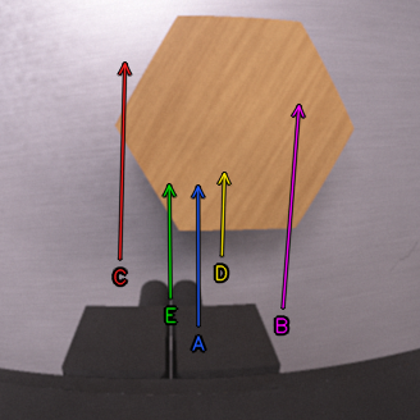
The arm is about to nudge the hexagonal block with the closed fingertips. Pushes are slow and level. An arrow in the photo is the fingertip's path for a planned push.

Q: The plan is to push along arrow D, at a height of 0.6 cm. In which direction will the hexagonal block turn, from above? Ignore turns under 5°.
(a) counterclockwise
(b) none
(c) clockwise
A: b

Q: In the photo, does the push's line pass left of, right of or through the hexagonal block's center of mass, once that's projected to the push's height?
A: Through it

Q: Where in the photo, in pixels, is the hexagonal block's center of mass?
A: (232, 122)

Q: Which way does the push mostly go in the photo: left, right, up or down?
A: up
